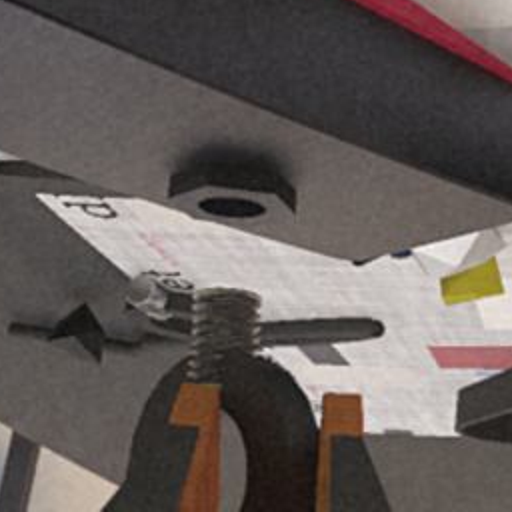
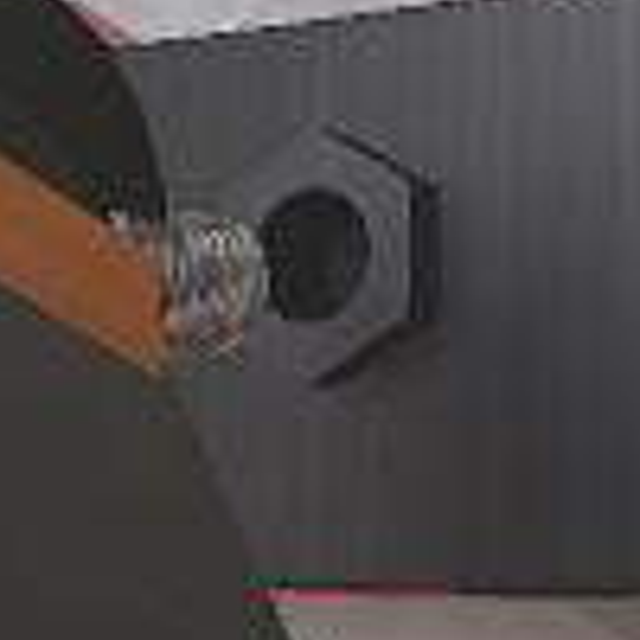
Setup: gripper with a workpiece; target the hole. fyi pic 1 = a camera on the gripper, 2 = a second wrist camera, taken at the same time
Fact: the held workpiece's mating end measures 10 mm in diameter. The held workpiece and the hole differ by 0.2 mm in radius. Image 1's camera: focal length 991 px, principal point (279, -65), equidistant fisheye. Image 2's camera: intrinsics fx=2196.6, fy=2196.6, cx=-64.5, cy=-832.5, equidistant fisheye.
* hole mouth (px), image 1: (231, 207)
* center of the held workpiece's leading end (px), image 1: (228, 295)
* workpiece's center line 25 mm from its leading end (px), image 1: (217, 469)
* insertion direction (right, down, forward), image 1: [0.06, -0.83, 0.56]
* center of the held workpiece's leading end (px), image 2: (212, 286)
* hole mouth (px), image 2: (310, 255)
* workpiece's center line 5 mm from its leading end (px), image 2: (165, 281)
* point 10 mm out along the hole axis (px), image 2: (228, 242)
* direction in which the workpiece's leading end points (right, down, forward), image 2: [0.69, 0.43, 0.58]
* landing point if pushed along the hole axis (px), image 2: (333, 301)
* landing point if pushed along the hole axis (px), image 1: (235, 199)
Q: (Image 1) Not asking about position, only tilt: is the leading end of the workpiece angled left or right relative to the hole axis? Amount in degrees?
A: left, 1.0°
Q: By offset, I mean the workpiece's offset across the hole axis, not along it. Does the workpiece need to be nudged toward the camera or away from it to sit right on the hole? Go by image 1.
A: Away from it
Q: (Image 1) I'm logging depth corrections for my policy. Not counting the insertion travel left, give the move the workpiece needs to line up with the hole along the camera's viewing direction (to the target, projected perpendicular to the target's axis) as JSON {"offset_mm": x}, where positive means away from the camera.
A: {"offset_mm": 4.2}
